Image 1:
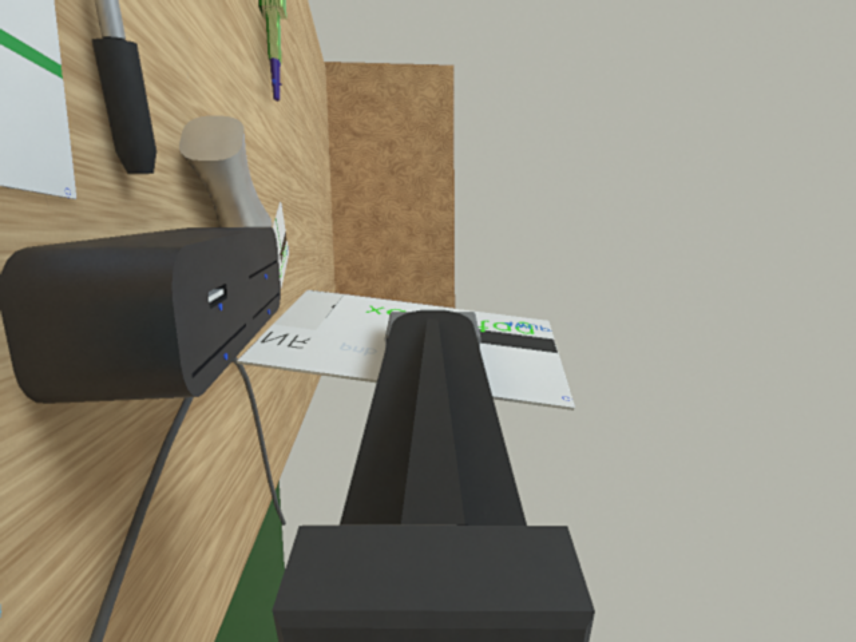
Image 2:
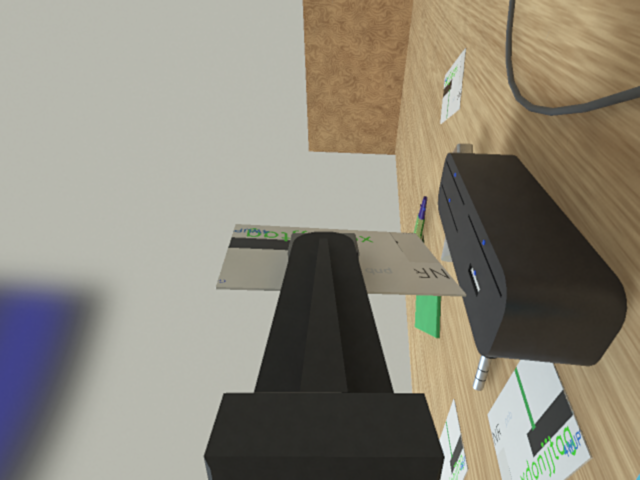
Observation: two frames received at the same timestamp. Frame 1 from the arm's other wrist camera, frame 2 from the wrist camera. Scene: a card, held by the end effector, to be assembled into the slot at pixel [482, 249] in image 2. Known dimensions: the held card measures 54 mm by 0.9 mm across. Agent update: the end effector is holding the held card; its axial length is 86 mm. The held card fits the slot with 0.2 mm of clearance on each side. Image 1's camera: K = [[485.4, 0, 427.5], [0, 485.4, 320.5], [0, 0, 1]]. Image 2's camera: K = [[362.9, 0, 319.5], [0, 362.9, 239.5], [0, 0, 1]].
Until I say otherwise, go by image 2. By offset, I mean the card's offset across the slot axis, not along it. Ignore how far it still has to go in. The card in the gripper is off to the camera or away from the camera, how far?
Away from the camera, 5 mm.
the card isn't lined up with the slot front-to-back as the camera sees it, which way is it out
back, away from the camera
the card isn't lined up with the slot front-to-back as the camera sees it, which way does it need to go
forward, toward the camera
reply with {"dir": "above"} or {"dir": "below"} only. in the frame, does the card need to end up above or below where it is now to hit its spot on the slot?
{"dir": "above"}
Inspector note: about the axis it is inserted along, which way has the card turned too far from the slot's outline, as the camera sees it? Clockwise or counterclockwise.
counterclockwise
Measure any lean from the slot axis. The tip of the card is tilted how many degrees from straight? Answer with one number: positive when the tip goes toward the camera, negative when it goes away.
-13°
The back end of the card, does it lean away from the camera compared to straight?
No
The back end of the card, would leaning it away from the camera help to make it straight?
Yes
